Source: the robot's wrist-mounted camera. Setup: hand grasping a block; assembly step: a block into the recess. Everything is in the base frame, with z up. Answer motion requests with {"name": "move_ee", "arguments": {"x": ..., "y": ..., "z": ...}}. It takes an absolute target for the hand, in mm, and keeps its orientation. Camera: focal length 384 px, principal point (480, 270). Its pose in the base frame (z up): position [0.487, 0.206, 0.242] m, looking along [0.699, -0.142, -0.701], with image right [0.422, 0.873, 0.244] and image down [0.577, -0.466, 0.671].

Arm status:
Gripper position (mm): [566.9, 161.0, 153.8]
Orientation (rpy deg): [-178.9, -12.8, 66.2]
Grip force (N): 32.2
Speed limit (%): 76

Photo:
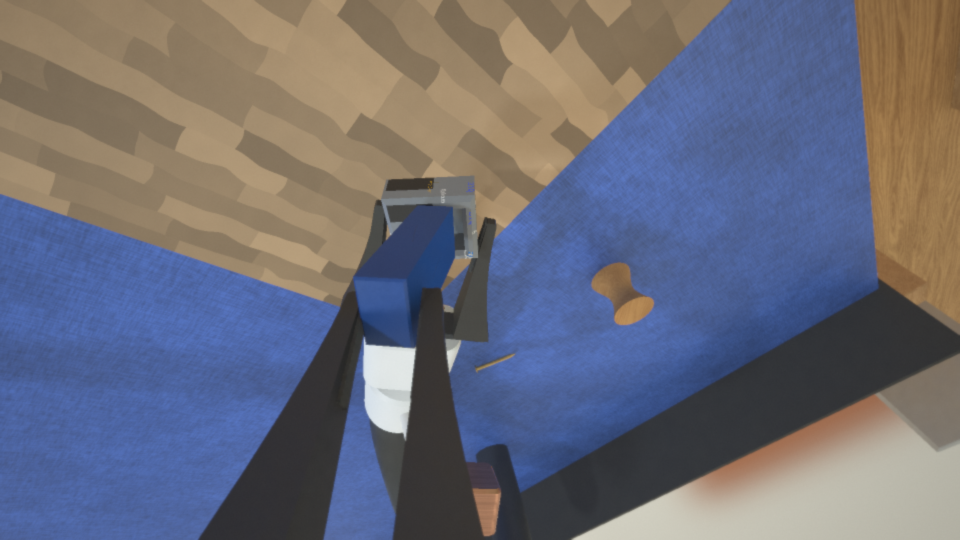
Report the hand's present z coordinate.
153.8 mm
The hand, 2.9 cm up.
{"name": "move_ee", "arguments": {"x": 566.9, "y": 161.0, "z": 182.8}}
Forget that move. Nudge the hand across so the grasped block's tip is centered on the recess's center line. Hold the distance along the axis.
{"name": "move_ee", "arguments": {"x": 574.7, "y": 160.6, "z": 154.3}}
